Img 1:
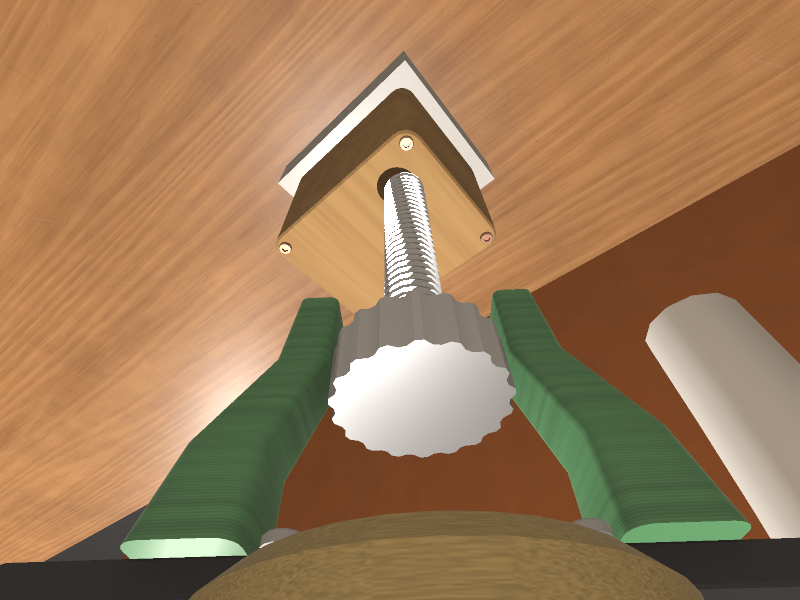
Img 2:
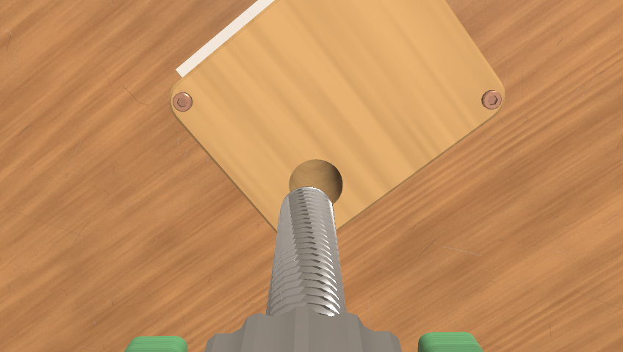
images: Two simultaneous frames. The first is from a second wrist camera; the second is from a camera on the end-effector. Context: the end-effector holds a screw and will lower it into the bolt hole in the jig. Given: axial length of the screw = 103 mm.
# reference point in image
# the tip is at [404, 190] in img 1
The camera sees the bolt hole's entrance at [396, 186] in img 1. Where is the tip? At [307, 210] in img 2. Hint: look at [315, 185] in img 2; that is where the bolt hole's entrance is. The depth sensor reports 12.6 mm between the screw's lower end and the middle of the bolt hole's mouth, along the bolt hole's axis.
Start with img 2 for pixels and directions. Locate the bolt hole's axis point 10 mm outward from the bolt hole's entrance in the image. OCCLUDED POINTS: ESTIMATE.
[316, 195]
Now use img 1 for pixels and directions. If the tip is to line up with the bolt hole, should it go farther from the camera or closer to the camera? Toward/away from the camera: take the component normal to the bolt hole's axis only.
Farther
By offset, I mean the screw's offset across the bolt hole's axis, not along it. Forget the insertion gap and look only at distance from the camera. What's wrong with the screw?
Too close to the camera.
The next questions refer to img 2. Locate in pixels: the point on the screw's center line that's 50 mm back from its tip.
[306, 293]
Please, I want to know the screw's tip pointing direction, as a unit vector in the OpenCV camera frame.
[0.00, -0.29, 0.96]
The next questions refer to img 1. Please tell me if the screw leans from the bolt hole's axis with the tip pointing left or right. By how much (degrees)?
0°
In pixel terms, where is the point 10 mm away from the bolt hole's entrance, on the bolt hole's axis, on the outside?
[397, 197]
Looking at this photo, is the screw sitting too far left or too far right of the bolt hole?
It's sitting too far right.
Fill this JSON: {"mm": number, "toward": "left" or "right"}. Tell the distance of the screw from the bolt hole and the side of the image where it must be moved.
{"mm": 2.9, "toward": "left"}
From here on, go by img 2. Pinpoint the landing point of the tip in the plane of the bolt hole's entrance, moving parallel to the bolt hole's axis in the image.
[306, 196]
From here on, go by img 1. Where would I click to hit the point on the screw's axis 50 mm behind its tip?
[410, 262]
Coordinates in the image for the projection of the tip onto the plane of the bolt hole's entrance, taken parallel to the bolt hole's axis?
[403, 177]
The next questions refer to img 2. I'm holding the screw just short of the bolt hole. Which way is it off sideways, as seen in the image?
Left.
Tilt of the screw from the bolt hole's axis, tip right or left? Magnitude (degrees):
0°
